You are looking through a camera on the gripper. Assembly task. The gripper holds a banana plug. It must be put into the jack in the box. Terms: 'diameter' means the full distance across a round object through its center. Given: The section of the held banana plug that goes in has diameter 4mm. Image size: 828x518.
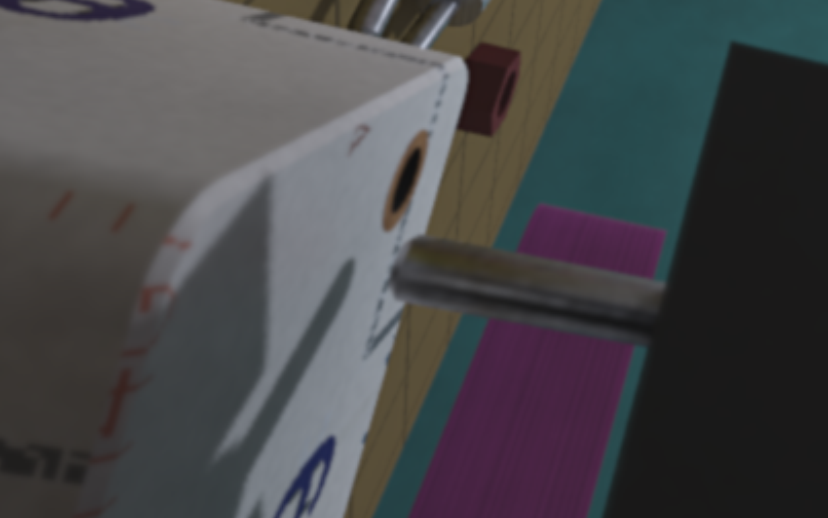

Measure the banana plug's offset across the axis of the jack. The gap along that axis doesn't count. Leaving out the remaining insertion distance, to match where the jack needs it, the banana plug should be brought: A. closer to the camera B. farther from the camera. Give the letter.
B
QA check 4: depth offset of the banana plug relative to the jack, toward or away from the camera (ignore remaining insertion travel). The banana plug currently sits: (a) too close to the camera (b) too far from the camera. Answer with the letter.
a
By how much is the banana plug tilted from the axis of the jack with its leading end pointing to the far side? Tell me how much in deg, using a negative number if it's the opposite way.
1
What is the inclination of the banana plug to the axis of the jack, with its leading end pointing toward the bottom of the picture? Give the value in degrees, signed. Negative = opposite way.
1
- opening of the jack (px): (406, 179)
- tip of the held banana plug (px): (398, 265)
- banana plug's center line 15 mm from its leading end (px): (640, 311)
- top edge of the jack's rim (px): (418, 146)
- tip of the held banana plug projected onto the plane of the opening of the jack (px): (358, 257)
